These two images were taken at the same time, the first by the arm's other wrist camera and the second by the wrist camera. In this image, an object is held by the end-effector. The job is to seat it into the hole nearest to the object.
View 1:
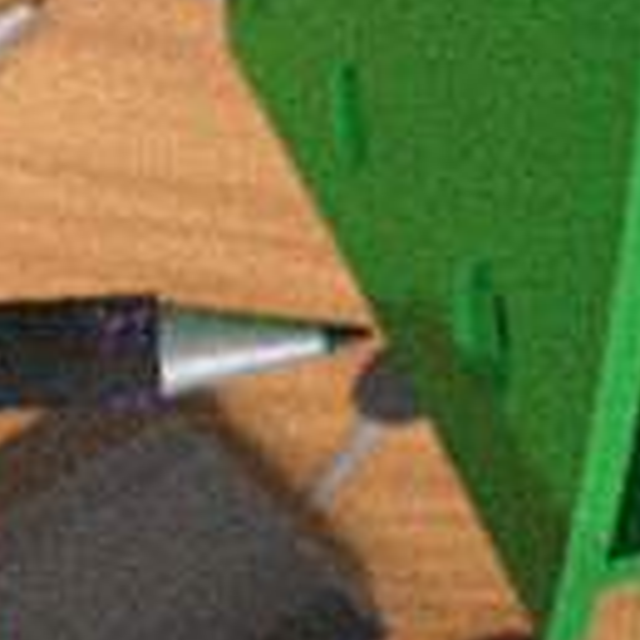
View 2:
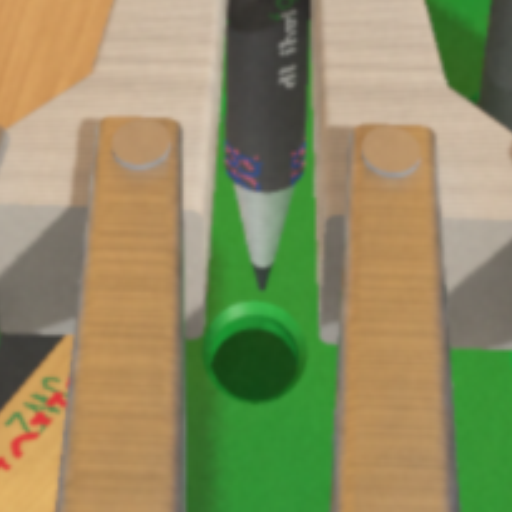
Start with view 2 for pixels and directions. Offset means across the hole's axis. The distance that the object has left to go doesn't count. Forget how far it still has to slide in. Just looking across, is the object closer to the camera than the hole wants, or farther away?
farther away
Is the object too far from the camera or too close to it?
Too far from the camera, by 1.5 mm.
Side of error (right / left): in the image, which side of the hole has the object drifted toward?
Right
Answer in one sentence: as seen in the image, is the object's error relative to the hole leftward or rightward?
Its error is rightward.
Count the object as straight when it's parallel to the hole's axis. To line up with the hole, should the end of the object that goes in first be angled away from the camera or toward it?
away
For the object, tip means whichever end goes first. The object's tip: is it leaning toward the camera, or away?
toward
